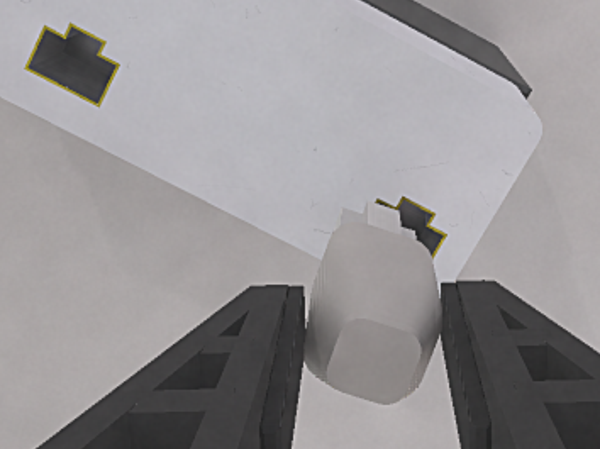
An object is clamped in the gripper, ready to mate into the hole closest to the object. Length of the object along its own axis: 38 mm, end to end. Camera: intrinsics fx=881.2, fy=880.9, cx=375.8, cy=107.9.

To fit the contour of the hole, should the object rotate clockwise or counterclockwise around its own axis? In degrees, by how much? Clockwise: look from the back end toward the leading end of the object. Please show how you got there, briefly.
Across its leading end, its midline runs from [334, 226] to [407, 250]
Matched to the hole, that would run from [337, 220] to [404, 255]
So it's rolled about 9° counterclockwise
Final answer: 9 deg clockwise

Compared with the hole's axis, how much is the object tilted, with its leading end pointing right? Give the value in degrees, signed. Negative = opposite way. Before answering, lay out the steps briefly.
Leading end at [371, 238]
30 mm back along its center line: [373, 327]
If it were straight, that would be at [366, 332]
The difference has a component of 6.2 px right
At about 8.54 px/mm, that's 6.2 / 8.54 = 0.7 mm
Its back end leans asin(0.7 / 30) = 1° that way, so its leading end points left
Final answer: -1

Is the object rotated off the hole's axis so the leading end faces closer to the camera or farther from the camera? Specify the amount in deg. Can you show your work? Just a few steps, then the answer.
If it were straight, the object would be seen about 21° from end-on
It's seen about 20° from end-on
Its back end leans 21 - 20 = 1° closer to the camera, so its leading end points farther from the camera
Final answer: 1 deg farther

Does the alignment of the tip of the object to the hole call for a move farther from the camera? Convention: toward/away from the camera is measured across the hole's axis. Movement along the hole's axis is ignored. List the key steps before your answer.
Leading end at [371, 238], hole at [401, 236]
Gap along the axis ≈ 8.2 mm
Pushed straight in, it lands at [372, 219]
Its miss has a component of 16.9 px closer to the camera
Scale that way ≈ 5.91 px/mm
Offset = 16.9 / 5.91 = 2.9 mm
Final answer: Yes
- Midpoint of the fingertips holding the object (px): [372, 312]
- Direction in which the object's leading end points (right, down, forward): [-0.01, -0.21, 0.98]
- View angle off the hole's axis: 21 deg
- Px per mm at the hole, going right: 6.2
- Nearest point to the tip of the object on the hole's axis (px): [401, 256]
